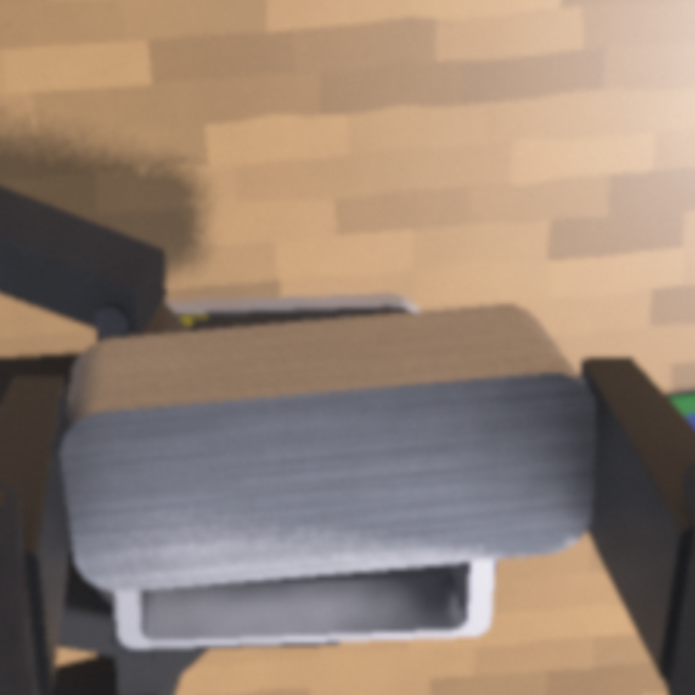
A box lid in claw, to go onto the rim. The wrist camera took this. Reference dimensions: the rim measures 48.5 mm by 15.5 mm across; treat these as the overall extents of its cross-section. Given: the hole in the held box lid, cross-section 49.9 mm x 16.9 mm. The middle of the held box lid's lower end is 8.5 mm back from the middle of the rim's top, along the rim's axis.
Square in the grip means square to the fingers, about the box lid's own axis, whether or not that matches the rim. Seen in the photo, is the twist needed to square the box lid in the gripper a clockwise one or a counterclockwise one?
It's a clockwise twist.

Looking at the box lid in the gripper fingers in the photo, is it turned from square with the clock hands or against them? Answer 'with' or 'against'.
against

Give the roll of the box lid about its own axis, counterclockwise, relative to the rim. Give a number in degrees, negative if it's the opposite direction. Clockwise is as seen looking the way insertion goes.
3

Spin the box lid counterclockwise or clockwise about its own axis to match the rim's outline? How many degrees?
3° clockwise

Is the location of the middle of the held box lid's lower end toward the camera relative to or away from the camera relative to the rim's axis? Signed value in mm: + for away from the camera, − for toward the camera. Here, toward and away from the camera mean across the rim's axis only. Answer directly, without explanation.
-29.0

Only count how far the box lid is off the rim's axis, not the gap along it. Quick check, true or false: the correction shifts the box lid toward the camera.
False

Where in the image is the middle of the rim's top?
x=304, y=590

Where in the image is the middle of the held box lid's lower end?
x=310, y=404

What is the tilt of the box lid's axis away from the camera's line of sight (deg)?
23

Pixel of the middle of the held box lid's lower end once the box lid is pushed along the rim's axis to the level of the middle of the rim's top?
x=303, y=377
